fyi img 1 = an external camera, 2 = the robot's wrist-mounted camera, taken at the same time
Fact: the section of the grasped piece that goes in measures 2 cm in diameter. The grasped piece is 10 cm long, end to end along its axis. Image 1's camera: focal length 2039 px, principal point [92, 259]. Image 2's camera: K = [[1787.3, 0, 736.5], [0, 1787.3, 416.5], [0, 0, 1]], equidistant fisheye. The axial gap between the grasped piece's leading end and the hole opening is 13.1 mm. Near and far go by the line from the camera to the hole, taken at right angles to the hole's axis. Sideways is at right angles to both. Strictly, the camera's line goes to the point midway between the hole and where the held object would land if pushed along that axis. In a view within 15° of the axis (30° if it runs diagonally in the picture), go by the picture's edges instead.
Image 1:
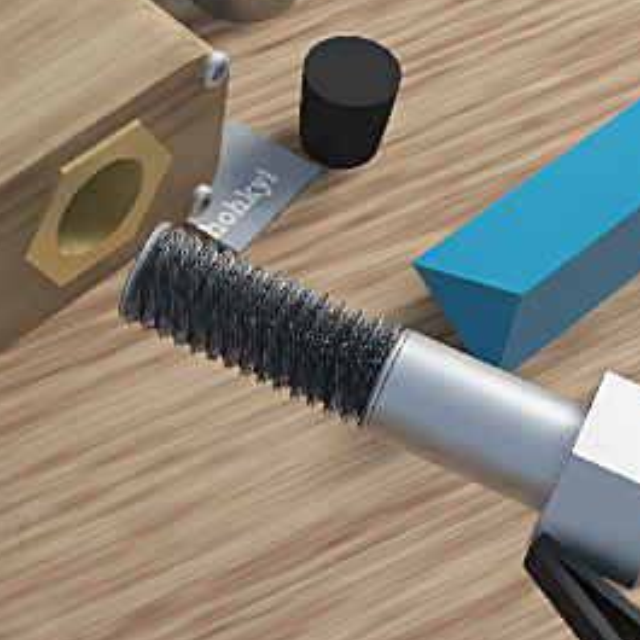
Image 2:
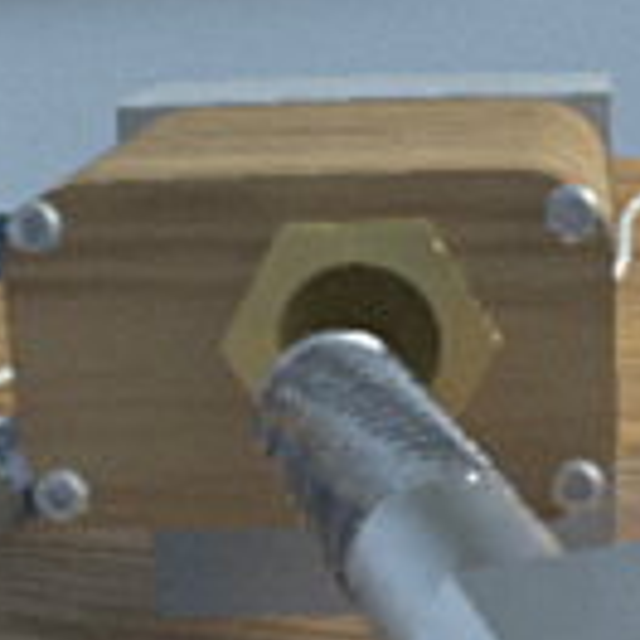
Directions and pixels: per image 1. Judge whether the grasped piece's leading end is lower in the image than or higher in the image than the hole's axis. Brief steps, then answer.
Tip at [141, 269], hole at [100, 206]
Gap along the axis ≈ 13.1 mm
Pushed straight in, it lands at [91, 227]
Its miss has a component of 21.2 px down in the image
Scale that way ≈ 5.56 px/mm
Offset = 21.2 / 5.56 = 3.8 mm
=> Lower
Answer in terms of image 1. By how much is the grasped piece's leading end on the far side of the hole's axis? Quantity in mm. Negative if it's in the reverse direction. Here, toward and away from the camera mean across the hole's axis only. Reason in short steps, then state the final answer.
Image 1: tip at [141, 269], hole at [100, 206]
Image 2: tip at [331, 407], hole at [358, 345]
Let g be the gap along the axis, d the offset away from image 1's camera, and s the offset downward in image 1
s ≈ 3.8 mm
In image 1 it looks 12.8 mm out along the axis: 0.89 g + 0.46 d = 12.8
In image 2 it looks 0.0 mm across the axis (right is positive): 0.84 d - 0.55 s = 0.0
Solving: g = 13.1 mm, d = 2.5 mm
=> 2.5
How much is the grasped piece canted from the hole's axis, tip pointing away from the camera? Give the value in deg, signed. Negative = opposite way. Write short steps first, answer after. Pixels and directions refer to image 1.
If it were straight, the grasped piece would be seen about 65° from end-on
It's seen about 79° from end-on
Its tail end leans 79 - 65 = 14° away from the camera, so its tip points towards the camera
=> -14
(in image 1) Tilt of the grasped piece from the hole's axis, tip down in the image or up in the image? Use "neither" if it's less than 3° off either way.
Down
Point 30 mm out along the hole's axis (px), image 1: [218, 306]
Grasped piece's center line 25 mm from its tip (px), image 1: [269, 327]
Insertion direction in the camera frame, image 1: [-0.68, -0.58, 0.45]
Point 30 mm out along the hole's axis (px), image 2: [327, 417]
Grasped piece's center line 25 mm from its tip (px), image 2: [385, 482]
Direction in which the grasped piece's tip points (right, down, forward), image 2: [-0.43, -0.33, 0.84]
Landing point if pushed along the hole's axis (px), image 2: [345, 376]
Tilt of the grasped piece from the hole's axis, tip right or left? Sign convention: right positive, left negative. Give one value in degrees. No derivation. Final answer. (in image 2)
-20
